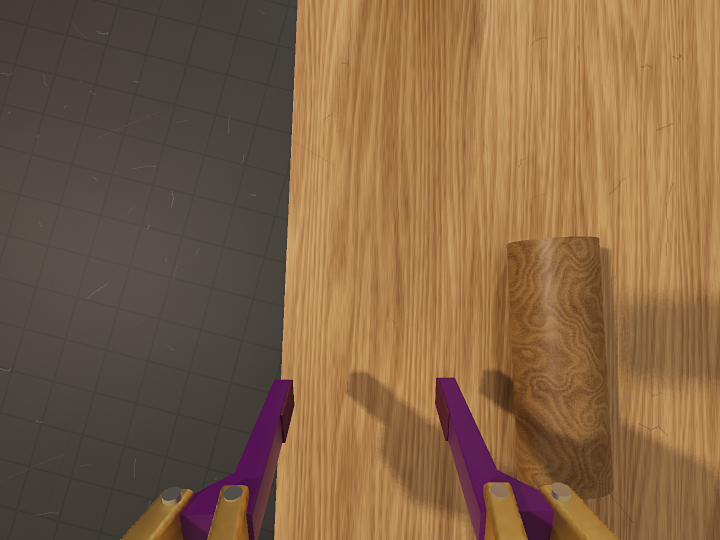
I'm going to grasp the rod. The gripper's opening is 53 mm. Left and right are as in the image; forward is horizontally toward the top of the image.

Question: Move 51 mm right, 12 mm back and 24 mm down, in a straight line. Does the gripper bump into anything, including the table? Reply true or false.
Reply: true

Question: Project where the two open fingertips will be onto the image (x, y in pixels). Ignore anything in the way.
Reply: [422, 408] and [547, 406]

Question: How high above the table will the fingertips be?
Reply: 18 mm
